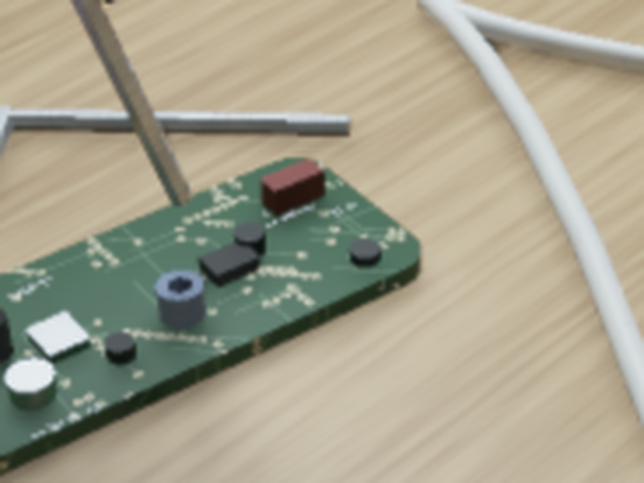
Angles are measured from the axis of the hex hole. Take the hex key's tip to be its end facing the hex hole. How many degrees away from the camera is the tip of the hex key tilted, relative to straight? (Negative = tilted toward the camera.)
3°
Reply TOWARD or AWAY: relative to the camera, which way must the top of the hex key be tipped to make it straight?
AWAY
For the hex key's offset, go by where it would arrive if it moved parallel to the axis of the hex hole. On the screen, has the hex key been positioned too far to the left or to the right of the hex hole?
It has been positioned too far to the right.
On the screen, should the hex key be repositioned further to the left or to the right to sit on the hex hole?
It should be repositioned further to the left.
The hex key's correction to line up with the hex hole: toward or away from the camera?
Toward
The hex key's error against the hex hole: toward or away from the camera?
Away
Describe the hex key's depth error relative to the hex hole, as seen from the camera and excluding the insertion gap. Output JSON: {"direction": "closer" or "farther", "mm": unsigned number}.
{"direction": "farther", "mm": 7}
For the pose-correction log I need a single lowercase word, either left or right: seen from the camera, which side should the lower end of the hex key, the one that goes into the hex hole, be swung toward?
left
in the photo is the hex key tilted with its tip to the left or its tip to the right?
right
